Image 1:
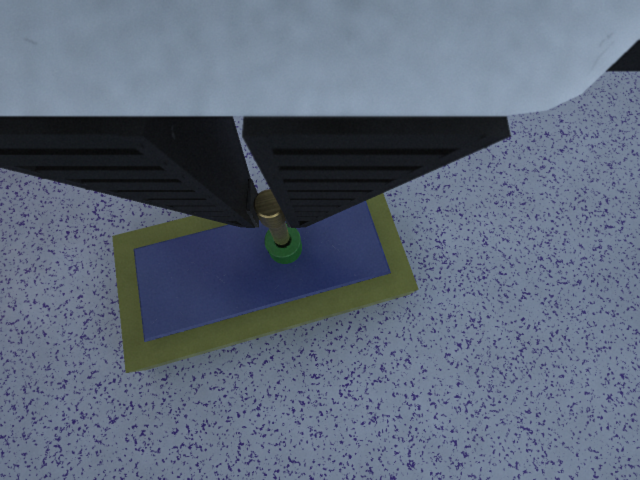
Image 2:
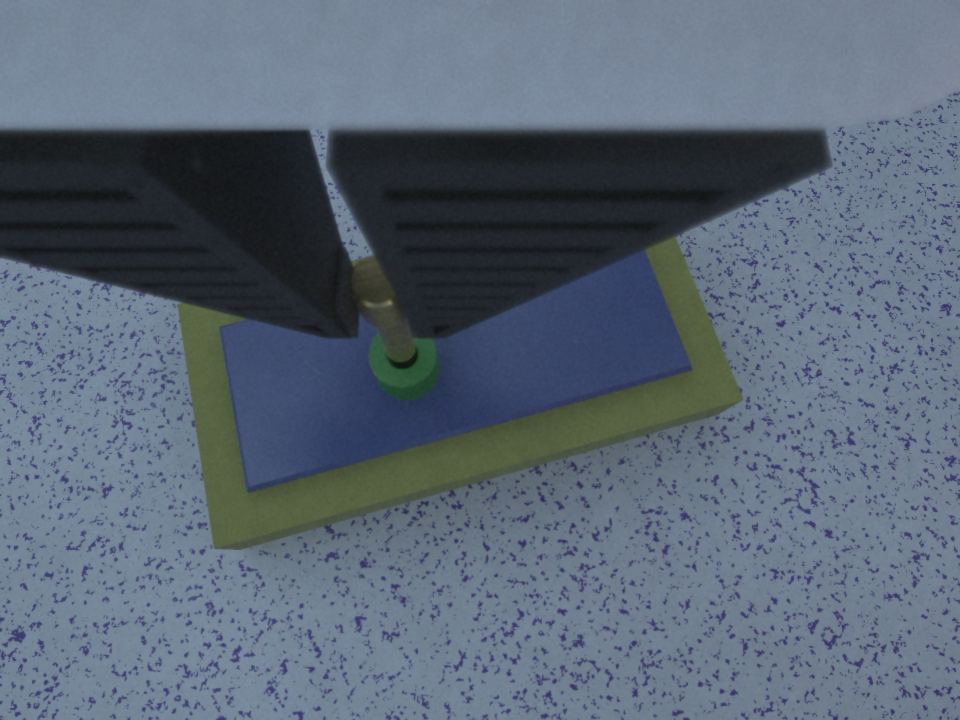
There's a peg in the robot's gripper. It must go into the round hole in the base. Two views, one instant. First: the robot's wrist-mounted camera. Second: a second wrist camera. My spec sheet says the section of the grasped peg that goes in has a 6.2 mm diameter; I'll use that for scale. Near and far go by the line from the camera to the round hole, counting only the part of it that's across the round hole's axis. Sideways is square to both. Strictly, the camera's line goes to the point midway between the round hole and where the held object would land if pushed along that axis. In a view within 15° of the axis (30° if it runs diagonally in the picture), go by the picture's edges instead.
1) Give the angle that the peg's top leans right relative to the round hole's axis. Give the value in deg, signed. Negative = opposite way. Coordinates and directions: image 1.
0
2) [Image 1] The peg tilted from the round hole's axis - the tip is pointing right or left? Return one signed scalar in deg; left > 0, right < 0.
0
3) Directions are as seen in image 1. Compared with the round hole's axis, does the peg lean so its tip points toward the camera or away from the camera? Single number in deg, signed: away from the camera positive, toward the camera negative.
0
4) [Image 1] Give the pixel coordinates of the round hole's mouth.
(282, 239)
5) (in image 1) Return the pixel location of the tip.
(281, 237)
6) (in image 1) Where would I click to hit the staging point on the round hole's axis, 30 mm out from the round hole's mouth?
(272, 210)
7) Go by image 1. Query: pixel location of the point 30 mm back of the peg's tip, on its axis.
(270, 206)
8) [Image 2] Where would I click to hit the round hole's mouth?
(402, 353)
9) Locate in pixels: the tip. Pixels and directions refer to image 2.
(400, 347)
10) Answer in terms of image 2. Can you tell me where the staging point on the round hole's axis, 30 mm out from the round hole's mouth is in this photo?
(383, 297)
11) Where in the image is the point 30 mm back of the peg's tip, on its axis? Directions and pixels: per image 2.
(380, 287)
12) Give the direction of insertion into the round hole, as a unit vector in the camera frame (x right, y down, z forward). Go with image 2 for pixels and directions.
[0.00, 0.30, 0.95]
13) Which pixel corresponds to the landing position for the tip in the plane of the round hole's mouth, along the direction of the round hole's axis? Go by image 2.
(402, 353)
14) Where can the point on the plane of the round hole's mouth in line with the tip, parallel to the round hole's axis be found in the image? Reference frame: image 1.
(282, 239)
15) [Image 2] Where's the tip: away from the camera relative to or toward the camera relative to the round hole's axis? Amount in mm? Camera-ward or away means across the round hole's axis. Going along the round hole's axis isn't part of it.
Away, 0.1 mm
